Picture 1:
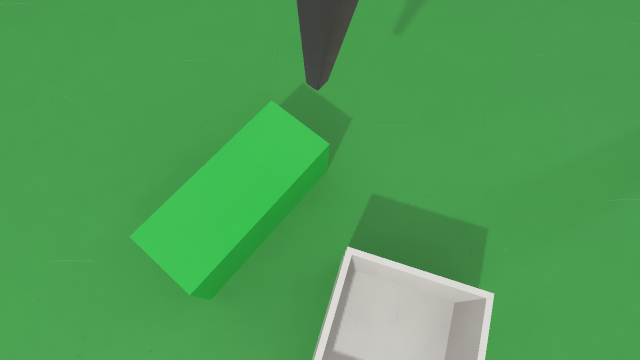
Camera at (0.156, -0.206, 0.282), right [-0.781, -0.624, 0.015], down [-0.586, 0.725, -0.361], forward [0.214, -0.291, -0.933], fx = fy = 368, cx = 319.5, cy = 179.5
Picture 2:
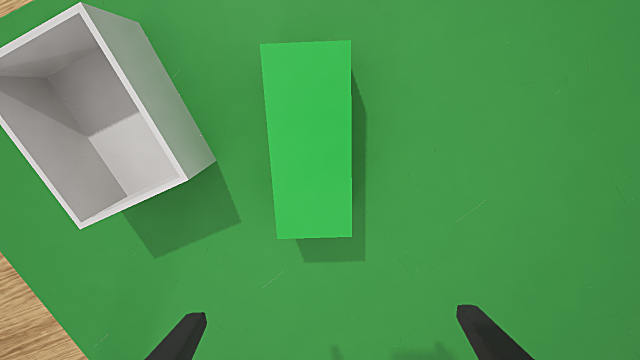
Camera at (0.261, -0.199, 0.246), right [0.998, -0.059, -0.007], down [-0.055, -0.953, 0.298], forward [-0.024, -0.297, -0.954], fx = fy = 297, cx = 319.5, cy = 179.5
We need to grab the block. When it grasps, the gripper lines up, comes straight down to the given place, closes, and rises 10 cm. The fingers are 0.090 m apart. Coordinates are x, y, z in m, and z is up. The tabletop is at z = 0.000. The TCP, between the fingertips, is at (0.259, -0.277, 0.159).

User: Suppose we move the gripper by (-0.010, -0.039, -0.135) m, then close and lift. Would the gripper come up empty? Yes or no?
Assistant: Yes

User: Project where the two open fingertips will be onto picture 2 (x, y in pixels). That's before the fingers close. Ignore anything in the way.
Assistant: (262, 236) and (370, 233)

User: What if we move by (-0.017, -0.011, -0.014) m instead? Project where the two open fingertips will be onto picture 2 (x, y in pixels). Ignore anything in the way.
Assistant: (183, 316) and (399, 310)
